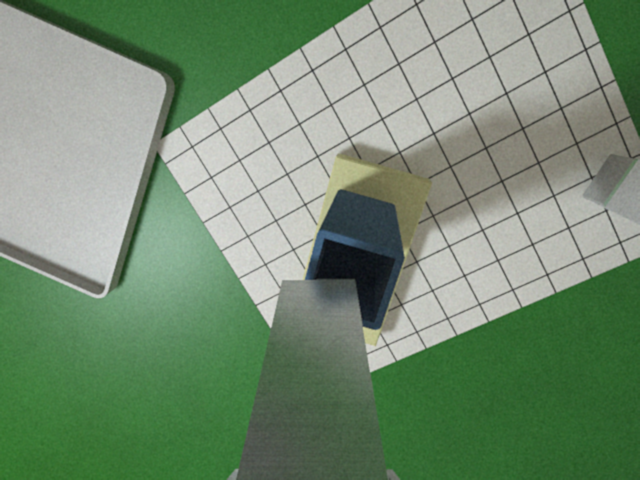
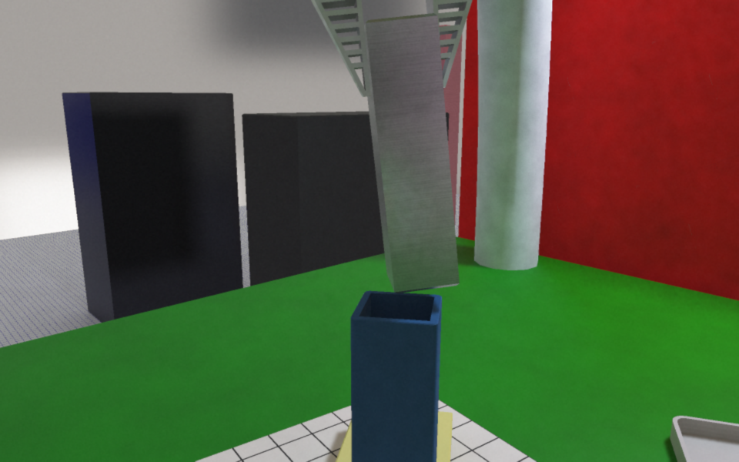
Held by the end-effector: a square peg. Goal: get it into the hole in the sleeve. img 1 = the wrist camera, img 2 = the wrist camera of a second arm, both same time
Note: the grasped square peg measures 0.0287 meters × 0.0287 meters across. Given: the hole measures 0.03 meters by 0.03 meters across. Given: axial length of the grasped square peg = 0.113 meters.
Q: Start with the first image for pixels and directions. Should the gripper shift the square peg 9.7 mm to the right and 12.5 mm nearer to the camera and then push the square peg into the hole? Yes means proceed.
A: No. Swing the square peg's back end 7° to the left, pivoting on its tip. Twist it 15° clockwise, as seen from its back end. Then make that move, and slide it straight in.
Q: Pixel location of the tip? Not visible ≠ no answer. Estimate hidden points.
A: (318, 311)
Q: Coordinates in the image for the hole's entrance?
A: (349, 281)
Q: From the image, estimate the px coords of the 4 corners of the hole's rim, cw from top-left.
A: (324, 238), (395, 258), (374, 323), (306, 302)
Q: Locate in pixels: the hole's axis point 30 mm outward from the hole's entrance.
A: (344, 313)
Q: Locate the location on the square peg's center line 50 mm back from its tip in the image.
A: (316, 387)
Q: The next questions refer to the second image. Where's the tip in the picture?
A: (421, 280)
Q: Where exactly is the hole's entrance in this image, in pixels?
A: (398, 306)
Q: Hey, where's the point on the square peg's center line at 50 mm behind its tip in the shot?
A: (411, 172)
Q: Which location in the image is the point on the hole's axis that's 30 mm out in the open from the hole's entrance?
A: (399, 240)
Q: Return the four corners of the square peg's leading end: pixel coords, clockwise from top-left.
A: (389, 276), (443, 269), (456, 285), (397, 293)
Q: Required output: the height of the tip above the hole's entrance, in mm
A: 8.0 mm
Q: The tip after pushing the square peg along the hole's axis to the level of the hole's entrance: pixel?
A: (421, 297)
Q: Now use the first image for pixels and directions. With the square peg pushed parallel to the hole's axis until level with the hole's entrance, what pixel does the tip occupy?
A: (321, 303)
